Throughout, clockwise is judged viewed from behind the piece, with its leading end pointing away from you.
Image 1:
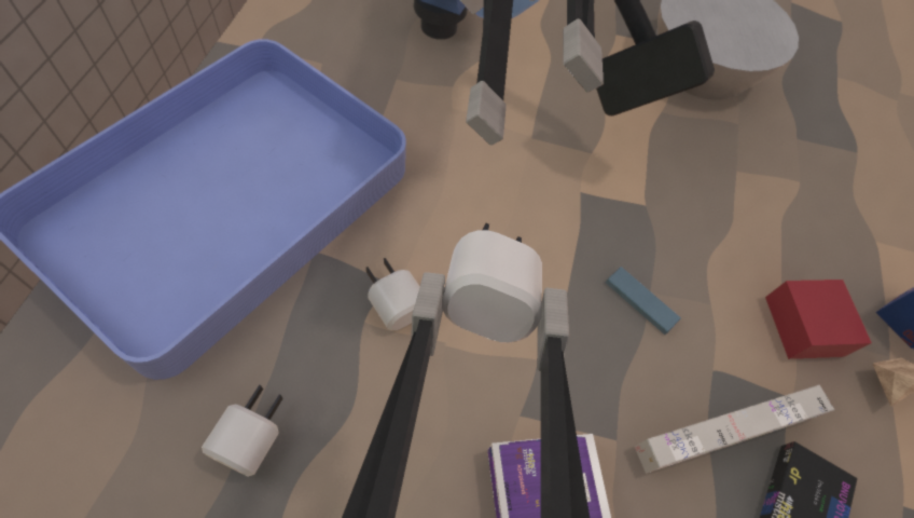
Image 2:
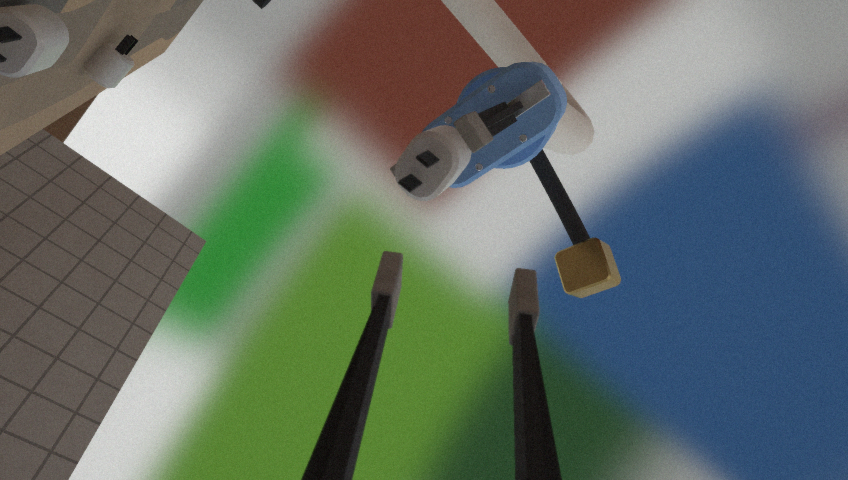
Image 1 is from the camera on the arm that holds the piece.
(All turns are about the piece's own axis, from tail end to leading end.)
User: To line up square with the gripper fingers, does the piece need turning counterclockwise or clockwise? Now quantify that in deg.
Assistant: 18.1° counterclockwise
